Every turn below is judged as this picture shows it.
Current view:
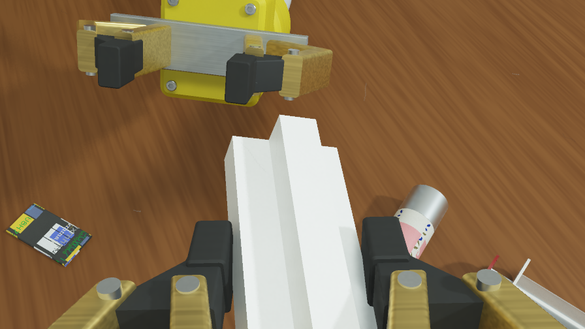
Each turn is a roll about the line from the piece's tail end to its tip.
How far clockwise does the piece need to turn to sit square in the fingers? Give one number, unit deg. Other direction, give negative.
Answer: -19

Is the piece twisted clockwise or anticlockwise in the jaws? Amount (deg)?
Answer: clockwise, 19°
